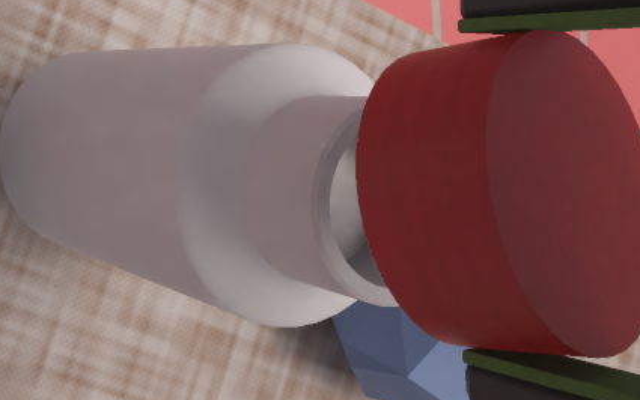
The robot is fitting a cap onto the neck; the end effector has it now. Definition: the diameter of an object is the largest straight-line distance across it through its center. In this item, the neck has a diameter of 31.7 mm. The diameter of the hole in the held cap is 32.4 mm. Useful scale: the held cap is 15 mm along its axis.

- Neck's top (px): (399, 202)
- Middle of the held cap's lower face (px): (446, 194)
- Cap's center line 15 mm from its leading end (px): (577, 187)
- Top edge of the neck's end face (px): (411, 103)
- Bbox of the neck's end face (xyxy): [318, 102, 475, 303]
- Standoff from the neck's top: 19 mm
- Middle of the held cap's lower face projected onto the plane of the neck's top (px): (338, 178)

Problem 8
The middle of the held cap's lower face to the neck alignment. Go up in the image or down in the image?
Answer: Down

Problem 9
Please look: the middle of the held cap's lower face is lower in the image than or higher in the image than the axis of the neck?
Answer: Higher

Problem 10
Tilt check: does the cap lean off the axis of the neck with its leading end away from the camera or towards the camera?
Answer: Towards

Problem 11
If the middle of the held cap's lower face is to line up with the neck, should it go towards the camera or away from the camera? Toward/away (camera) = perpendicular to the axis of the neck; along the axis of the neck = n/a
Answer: Away

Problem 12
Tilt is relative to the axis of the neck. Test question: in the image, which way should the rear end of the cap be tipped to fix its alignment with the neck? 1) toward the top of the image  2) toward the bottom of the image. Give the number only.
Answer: 2
